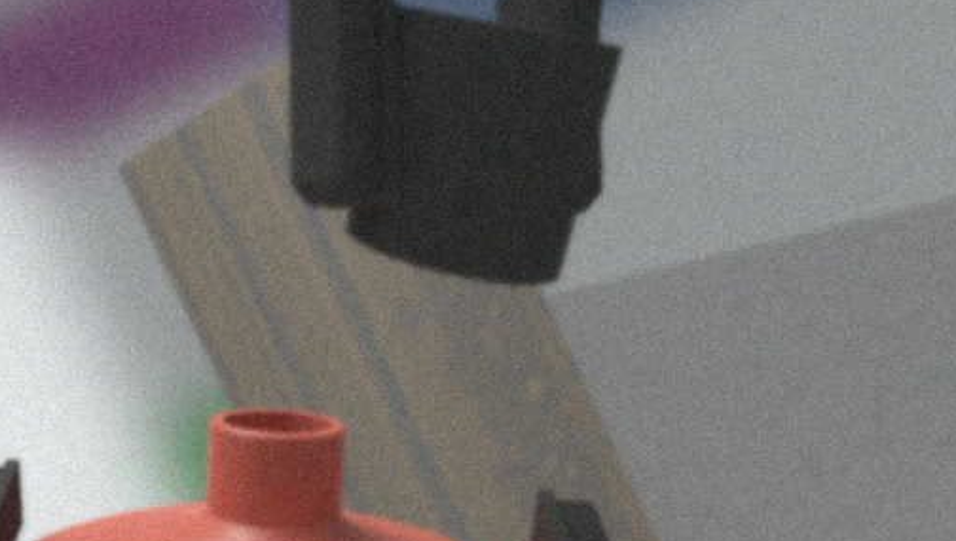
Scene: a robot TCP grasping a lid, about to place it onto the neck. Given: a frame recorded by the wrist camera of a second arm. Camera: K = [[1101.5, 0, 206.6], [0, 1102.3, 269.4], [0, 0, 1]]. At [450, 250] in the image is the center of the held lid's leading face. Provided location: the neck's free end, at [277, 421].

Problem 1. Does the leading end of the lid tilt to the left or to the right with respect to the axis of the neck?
Left
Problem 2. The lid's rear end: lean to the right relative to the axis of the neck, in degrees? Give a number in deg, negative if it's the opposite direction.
+10
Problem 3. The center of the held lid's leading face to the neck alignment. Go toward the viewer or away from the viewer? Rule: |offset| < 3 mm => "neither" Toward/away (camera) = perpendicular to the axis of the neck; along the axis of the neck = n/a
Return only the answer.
Away
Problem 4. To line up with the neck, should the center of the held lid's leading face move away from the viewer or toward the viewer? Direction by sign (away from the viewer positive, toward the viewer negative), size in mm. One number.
+9
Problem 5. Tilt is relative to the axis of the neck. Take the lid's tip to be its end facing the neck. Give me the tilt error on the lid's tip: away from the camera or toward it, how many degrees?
Away from the camera, 11°
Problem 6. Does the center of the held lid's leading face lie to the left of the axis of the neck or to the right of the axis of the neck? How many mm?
16 mm right
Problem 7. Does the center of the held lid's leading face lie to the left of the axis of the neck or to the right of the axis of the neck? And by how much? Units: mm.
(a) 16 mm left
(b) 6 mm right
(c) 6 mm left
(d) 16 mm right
d
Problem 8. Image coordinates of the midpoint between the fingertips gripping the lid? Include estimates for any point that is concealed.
[453, 210]
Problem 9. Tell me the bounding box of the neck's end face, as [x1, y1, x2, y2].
[210, 408, 344, 436]
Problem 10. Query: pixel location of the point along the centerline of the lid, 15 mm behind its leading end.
[490, 89]
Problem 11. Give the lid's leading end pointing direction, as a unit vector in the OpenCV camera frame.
[-0.18, 0.95, 0.27]
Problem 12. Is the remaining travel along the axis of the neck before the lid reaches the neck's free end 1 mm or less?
No
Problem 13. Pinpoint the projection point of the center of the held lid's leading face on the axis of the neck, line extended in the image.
[285, 240]
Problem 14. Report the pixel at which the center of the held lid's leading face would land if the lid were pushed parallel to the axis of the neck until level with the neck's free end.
[439, 451]
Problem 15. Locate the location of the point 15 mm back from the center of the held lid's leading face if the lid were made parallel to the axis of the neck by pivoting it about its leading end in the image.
[459, 86]
